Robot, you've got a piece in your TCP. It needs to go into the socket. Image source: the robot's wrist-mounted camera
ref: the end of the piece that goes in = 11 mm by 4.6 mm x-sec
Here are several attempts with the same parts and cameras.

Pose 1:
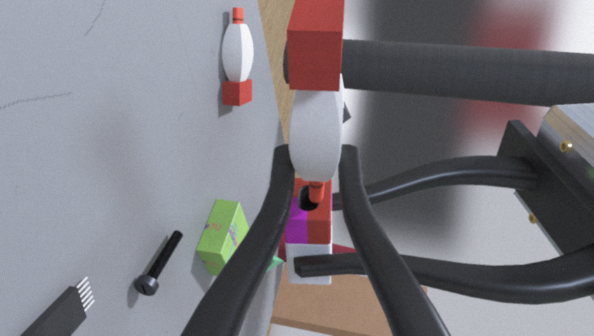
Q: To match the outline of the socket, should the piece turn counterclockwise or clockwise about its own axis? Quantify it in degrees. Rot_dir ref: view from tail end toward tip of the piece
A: counterclockwise, 2 degrees

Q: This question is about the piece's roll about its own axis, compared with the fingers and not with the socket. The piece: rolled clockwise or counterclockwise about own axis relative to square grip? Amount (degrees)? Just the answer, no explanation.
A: clockwise, 4 degrees

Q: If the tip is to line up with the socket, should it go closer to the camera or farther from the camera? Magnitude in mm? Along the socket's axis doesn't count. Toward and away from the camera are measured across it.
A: farther, 0.3 mm
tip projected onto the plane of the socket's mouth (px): (317, 197)

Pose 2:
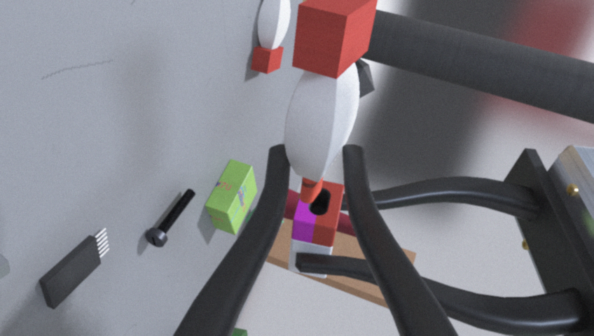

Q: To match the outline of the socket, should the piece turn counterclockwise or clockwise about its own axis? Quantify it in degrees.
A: counterclockwise, 14 degrees

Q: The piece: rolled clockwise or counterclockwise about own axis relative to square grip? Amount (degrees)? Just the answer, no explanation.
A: clockwise, 23 degrees

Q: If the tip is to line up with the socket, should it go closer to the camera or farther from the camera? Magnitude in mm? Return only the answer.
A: farther, 8.1 mm
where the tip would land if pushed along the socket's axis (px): (307, 216)
